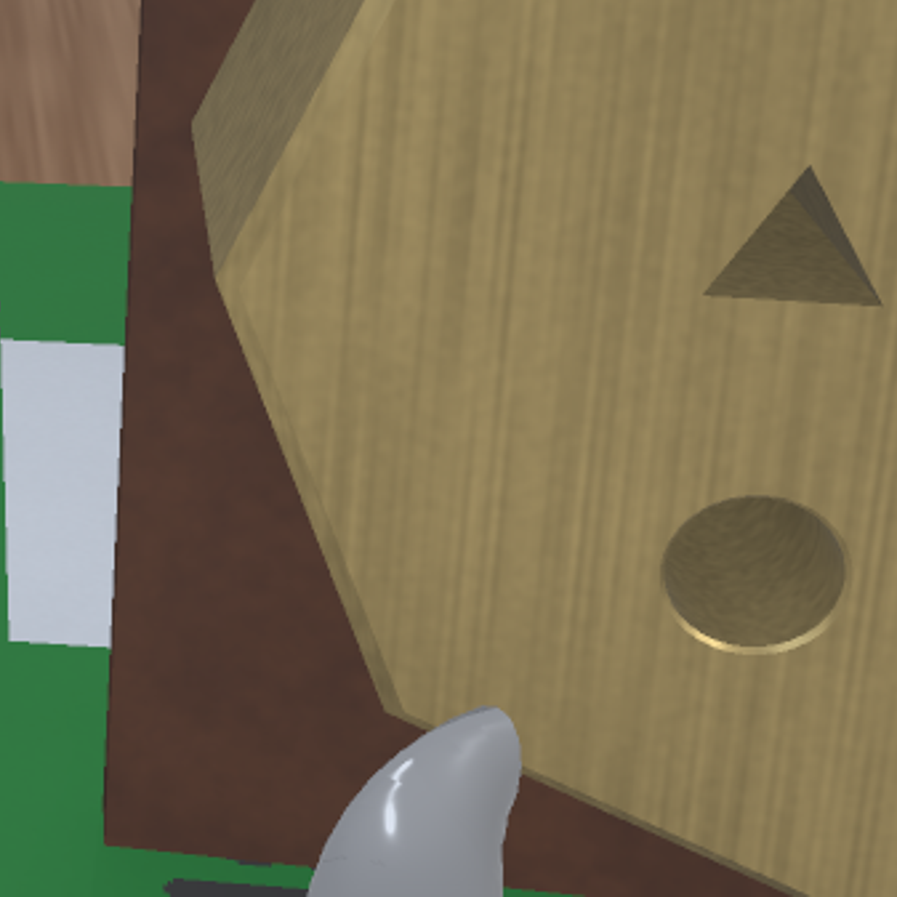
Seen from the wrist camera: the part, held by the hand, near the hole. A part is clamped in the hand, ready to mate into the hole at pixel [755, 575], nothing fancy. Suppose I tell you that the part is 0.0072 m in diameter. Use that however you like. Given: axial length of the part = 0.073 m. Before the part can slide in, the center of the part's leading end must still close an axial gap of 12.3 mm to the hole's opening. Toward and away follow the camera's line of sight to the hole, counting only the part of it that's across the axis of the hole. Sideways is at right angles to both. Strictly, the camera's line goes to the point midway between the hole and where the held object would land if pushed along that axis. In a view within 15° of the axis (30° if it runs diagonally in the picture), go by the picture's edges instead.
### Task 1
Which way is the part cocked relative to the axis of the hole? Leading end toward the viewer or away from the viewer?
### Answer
away

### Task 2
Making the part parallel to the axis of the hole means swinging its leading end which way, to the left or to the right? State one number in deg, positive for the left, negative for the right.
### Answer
+24
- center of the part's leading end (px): (479, 774)
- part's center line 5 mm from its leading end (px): (442, 837)
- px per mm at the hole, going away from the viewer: 19.0
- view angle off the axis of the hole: 35 degrees
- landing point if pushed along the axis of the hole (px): (434, 612)
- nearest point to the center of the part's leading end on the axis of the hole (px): (843, 738)
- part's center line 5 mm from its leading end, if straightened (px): (501, 852)
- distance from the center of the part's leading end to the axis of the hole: 14.8 mm
